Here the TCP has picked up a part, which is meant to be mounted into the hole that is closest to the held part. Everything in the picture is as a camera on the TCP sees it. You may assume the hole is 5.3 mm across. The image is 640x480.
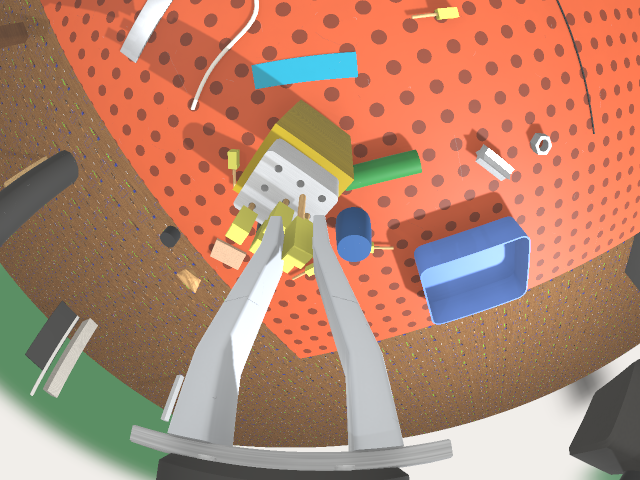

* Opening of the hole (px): (300, 183)
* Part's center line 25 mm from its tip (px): (300, 223)
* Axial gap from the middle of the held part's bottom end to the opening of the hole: 14 mm
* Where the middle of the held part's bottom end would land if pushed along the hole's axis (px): (305, 186)
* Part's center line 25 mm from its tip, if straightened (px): (296, 218)
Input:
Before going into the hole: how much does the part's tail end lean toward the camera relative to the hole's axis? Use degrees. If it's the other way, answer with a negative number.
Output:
-5.6
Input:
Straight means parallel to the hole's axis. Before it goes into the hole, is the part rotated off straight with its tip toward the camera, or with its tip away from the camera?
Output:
It's rotated with its tip toward the camera.
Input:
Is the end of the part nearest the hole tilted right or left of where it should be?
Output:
left
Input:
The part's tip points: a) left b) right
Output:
a
